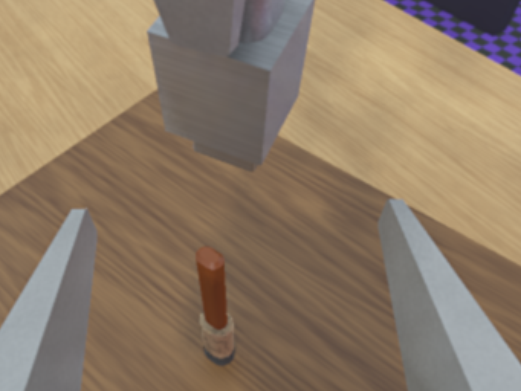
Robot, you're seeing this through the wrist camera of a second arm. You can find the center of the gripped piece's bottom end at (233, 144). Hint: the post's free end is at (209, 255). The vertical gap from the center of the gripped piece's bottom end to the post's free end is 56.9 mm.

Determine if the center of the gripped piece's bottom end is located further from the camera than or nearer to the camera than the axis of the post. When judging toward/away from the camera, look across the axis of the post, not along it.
Nearer
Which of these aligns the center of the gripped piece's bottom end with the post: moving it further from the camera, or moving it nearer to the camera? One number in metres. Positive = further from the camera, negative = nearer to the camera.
0.0079
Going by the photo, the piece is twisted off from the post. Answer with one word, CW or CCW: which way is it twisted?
CCW
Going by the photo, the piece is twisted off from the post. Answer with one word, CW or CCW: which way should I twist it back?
CW
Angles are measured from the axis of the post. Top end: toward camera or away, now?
toward
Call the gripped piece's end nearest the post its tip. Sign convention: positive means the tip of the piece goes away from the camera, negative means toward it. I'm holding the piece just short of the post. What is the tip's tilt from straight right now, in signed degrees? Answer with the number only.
7
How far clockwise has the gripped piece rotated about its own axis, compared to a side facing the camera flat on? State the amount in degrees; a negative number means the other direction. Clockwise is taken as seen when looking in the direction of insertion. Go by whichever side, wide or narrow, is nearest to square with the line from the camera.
24
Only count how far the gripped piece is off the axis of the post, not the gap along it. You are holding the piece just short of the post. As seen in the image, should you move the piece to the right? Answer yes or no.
No
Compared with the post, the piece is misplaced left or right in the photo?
Right
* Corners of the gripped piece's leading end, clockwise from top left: (214, 116), (273, 137), (253, 174), (192, 151)
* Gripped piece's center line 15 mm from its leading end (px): (233, 93)
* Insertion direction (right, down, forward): [0.01, 0.57, 0.82]
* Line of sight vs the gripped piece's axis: 41°
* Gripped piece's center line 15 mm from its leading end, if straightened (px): (232, 87)
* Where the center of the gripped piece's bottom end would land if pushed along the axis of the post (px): (235, 273)
